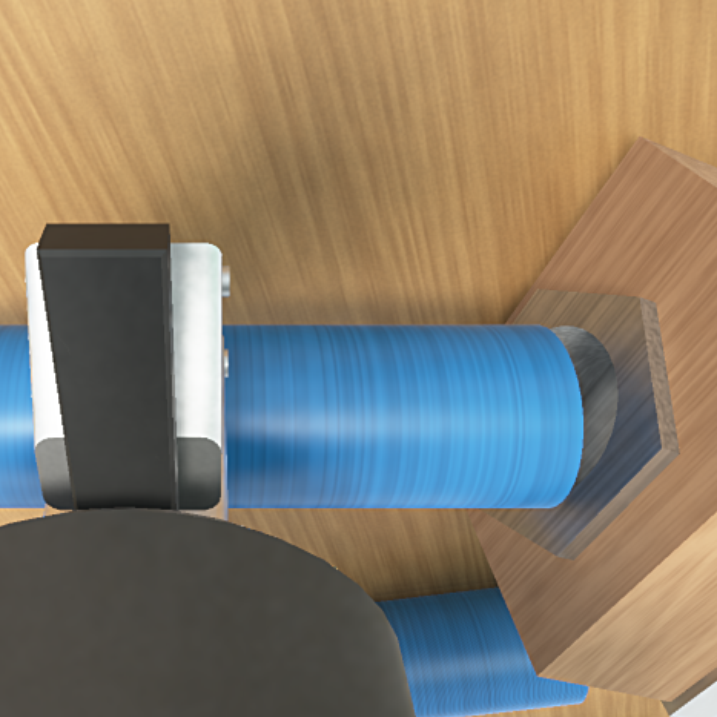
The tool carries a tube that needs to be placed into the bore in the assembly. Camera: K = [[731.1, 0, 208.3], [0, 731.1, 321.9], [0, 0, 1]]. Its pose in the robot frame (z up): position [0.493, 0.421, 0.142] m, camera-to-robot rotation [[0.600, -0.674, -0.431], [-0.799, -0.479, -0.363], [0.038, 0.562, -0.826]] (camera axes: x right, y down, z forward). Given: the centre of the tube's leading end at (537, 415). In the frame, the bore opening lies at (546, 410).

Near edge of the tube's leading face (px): (583, 435)
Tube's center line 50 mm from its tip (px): (271, 415)
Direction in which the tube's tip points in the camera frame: [1.00, 0.00, 0.00]
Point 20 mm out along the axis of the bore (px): (460, 385)
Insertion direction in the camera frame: [0.94, 0.27, 0.23]
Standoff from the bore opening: 7 mm
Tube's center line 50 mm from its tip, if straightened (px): (296, 345)
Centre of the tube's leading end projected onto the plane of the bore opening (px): (568, 424)

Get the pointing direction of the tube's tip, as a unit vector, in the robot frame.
[0.60, -0.80, 0.04]

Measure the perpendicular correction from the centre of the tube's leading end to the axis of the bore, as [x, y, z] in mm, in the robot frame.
[-2.4, -0.7, -6.5]

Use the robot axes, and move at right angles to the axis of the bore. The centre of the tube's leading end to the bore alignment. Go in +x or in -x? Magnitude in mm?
-x, 2 mm

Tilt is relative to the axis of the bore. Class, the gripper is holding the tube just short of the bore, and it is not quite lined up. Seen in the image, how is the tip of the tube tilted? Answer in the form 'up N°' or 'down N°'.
up 16°

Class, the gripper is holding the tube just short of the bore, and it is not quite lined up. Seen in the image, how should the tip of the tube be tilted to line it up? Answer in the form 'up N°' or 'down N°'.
down 16°

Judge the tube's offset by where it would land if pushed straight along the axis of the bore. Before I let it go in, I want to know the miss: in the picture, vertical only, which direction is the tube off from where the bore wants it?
Down

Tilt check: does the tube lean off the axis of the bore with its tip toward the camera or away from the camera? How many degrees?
Toward, 13°

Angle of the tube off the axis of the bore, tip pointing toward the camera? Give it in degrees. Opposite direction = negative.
13

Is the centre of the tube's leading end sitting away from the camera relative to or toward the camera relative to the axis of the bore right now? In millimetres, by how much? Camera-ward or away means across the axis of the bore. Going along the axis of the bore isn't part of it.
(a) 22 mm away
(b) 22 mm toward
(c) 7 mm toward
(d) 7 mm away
c

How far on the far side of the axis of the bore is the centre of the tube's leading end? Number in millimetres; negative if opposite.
-7

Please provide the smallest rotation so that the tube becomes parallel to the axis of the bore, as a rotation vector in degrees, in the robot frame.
[2, 1, -21]
